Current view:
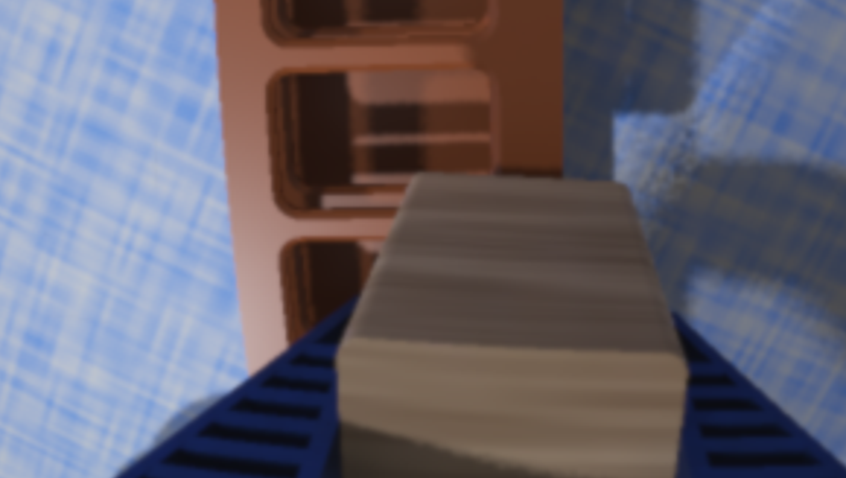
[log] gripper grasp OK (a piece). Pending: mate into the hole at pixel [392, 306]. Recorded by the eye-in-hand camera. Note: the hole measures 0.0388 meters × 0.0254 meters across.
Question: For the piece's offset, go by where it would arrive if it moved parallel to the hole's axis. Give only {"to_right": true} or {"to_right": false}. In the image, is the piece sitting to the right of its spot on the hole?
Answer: {"to_right": true}
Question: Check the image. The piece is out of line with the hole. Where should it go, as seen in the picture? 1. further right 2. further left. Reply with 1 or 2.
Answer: 2
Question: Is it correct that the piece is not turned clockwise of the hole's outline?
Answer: No
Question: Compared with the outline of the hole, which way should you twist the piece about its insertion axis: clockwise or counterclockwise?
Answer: Twist it counterclockwise.
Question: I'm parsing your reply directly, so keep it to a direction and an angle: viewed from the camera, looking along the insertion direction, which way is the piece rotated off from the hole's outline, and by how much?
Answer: clockwise 4°
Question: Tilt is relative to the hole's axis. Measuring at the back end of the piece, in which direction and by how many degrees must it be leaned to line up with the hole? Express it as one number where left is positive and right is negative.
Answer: -4°
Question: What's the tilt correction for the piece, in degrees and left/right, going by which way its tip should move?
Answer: 4° left
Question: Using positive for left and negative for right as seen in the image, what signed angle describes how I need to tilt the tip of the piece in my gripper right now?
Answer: 4°
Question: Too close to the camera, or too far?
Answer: Too close.
